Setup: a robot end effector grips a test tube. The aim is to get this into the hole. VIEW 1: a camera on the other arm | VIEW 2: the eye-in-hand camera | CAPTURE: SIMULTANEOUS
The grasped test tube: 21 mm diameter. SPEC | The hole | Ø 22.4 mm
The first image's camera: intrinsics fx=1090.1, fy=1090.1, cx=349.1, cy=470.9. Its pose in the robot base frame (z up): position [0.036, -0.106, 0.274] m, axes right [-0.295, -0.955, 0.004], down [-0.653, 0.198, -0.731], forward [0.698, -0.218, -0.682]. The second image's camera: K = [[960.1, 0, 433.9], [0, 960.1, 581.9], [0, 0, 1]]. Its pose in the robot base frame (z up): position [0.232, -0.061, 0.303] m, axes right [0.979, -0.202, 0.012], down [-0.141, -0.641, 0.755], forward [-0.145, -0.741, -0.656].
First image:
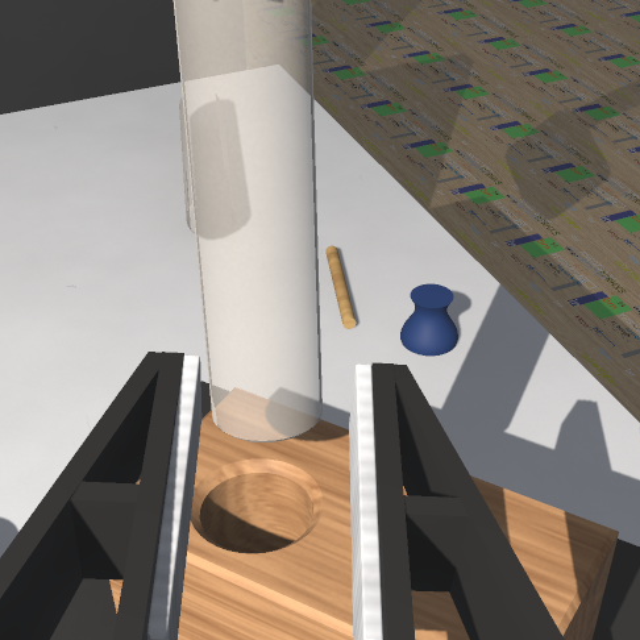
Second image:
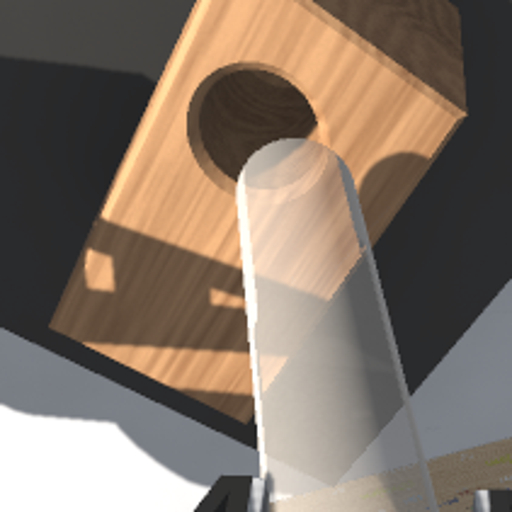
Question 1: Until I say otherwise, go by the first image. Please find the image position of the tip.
(267, 416)
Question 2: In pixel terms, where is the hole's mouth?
(256, 504)
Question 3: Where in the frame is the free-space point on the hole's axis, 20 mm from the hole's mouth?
(250, 426)
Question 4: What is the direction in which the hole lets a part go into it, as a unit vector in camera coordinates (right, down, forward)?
[0.00, 0.73, 0.68]
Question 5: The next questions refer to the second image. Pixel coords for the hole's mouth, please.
(258, 137)
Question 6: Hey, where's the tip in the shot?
(296, 195)
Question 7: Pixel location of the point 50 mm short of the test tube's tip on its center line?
(325, 362)
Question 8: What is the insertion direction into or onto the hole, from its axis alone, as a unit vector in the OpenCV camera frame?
[-0.01, -0.75, 0.66]
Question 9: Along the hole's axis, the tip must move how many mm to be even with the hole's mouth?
15.5 mm
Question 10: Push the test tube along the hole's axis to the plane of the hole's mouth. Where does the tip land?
(303, 154)
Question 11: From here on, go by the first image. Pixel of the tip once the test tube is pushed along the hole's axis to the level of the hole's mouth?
(271, 475)
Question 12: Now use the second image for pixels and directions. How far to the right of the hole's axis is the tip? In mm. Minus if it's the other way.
8.6
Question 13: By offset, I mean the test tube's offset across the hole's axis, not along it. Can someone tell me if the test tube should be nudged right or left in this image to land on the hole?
It should be nudged left.
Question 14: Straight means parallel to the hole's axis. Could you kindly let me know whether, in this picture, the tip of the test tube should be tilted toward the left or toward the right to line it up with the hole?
The tip should be tilted toward the right.
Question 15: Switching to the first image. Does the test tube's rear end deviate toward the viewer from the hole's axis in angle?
no
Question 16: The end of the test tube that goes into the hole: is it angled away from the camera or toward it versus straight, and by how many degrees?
Toward the camera, 9°
